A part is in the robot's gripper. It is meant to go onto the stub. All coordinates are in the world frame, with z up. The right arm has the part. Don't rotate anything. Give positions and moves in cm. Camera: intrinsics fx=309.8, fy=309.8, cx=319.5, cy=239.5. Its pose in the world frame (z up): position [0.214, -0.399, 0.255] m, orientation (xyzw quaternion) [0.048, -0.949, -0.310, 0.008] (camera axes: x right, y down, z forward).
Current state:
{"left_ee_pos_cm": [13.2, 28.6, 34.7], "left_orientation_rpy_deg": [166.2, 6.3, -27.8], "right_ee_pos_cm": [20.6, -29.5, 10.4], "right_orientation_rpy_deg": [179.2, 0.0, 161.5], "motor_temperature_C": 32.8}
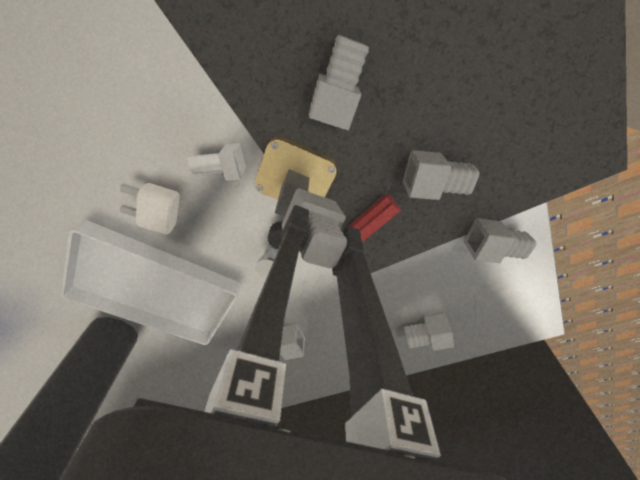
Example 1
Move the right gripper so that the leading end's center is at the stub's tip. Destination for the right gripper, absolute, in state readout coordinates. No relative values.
[22.0, -28.8, 8.6]
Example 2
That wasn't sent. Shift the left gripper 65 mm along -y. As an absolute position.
[13.2, 22.1, 34.7]
